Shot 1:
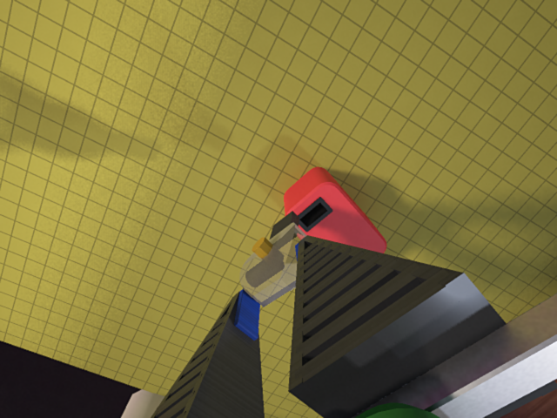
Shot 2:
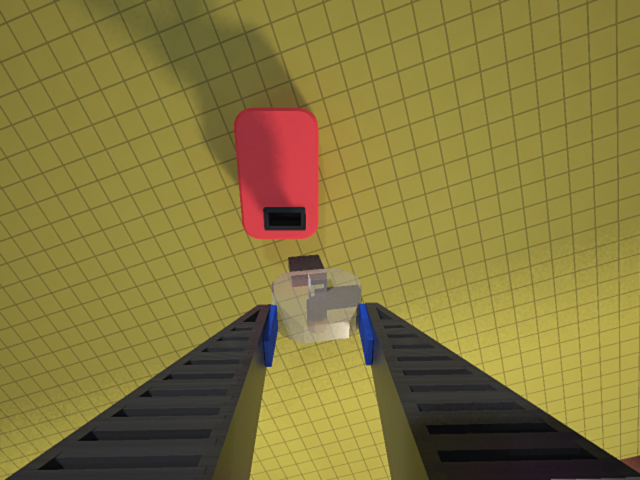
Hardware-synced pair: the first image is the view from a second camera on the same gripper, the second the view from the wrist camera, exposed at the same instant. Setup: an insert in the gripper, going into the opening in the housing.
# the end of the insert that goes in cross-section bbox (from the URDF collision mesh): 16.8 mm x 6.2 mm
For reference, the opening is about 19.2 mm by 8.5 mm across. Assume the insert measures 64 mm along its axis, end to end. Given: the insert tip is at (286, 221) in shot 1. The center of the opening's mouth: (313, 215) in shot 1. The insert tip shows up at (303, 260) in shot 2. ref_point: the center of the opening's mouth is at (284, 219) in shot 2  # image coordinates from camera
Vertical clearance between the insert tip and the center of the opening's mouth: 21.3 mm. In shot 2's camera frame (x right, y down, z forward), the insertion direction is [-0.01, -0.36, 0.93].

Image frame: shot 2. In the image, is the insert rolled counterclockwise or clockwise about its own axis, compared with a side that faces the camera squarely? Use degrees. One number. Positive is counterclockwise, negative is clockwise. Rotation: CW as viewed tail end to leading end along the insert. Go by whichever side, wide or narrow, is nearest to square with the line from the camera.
-15
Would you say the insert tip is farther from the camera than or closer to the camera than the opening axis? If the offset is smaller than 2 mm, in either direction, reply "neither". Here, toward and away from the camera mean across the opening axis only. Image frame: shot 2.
Farther
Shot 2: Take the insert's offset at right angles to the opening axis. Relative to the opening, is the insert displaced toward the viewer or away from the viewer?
Away from the viewer
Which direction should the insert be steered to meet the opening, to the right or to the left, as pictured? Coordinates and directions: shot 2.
It should be steered to the left.
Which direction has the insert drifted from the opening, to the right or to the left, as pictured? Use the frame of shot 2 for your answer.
It has drifted to the right.
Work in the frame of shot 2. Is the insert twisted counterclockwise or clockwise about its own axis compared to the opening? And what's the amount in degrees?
Counterclockwise, 1°
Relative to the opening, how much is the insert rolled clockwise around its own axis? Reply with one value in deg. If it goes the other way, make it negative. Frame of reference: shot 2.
-1
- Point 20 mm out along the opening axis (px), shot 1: (317, 226)
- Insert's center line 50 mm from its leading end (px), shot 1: (275, 272)
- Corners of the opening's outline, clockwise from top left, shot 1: (299, 219), (320, 202), (327, 210), (307, 227)
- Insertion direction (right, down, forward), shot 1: [-0.01, -0.36, 0.93]
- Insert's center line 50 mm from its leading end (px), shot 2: (320, 311)
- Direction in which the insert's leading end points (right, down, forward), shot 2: [-0.18, -0.36, 0.91]
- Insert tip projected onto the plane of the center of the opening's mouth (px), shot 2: (304, 246)
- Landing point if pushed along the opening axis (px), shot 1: (285, 208)
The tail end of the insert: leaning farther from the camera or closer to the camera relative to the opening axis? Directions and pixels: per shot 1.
Farther
